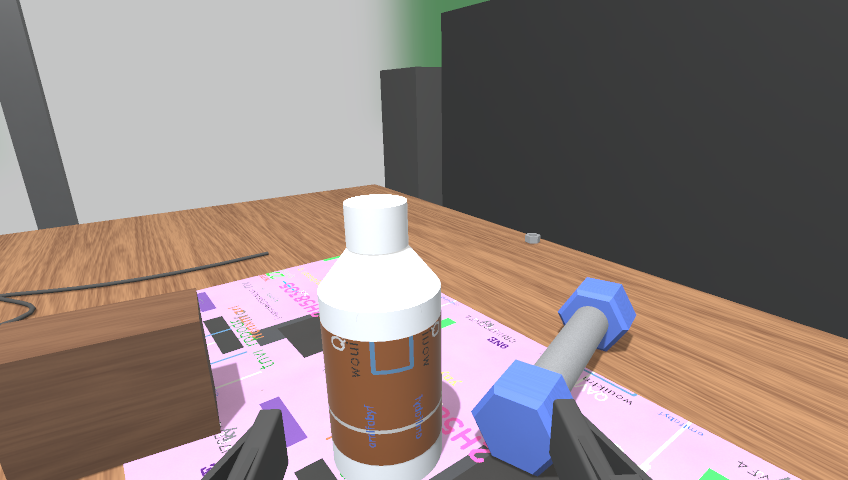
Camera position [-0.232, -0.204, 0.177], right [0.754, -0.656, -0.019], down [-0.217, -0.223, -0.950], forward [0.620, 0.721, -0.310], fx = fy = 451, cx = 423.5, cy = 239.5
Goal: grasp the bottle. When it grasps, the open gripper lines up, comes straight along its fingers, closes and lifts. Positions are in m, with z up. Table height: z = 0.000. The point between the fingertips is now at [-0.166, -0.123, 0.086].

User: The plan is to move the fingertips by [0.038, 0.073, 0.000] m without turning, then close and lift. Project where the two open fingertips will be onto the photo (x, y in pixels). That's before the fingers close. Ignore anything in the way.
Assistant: [294, 307] and [460, 302]

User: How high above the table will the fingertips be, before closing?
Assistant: 0.087 m

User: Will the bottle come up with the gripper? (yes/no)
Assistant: yes
